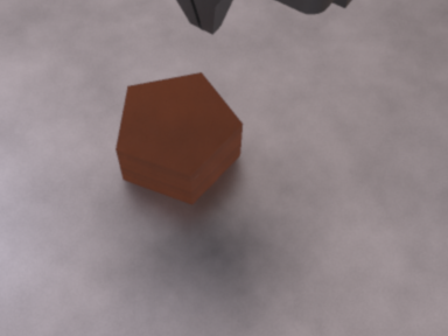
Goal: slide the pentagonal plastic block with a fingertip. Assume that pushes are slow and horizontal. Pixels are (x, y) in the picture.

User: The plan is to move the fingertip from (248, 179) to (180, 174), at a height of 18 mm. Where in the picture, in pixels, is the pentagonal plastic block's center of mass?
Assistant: (177, 136)

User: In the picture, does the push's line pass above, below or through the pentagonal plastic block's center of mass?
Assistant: Below it

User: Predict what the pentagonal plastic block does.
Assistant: It slides, and turns clockwise by about 25° (seen from above).
